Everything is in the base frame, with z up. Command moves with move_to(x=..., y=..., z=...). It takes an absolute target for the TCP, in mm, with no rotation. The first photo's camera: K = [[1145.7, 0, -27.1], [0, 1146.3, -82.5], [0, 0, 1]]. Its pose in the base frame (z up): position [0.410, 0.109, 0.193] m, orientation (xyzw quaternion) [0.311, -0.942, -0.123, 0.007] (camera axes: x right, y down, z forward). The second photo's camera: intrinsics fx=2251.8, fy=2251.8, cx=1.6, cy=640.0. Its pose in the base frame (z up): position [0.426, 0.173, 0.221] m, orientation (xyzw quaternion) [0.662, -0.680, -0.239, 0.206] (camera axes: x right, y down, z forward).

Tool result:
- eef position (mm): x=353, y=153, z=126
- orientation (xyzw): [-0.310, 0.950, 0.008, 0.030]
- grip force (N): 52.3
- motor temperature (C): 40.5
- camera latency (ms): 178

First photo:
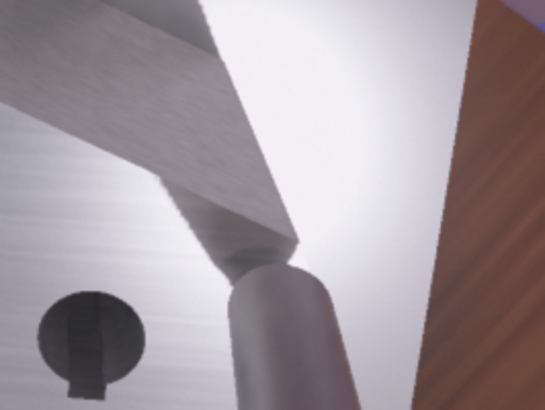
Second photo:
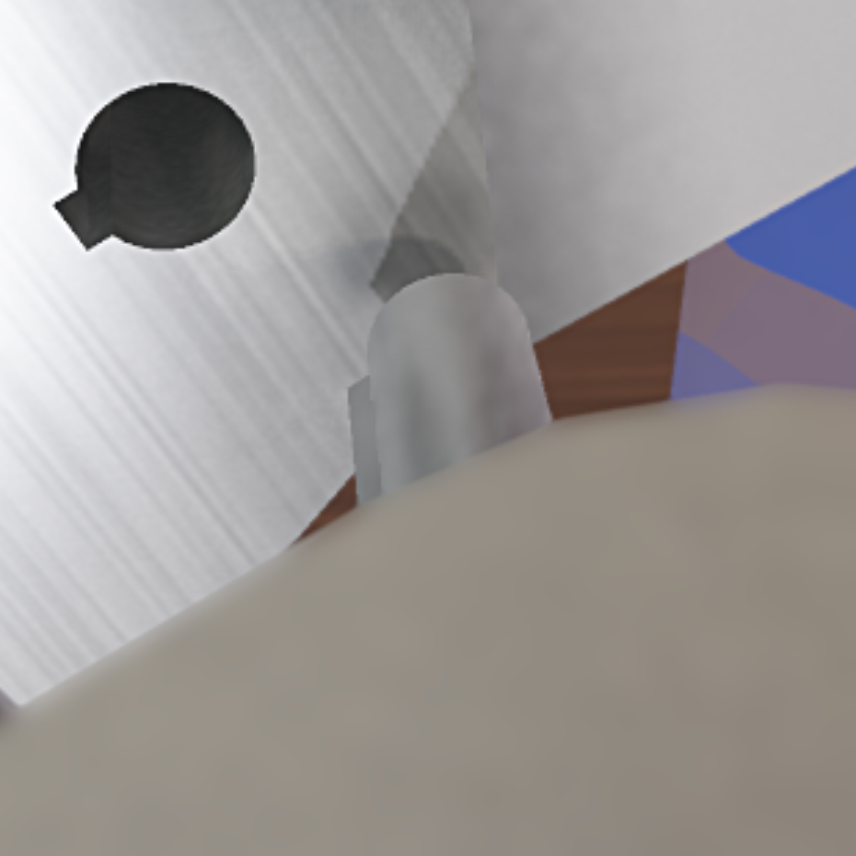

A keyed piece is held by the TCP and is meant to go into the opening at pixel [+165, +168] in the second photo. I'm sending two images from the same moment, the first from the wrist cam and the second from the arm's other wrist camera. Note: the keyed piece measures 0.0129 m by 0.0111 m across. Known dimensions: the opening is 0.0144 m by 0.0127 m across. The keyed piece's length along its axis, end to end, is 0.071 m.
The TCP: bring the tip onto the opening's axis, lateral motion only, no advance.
move_to(x=363, y=172, z=126)
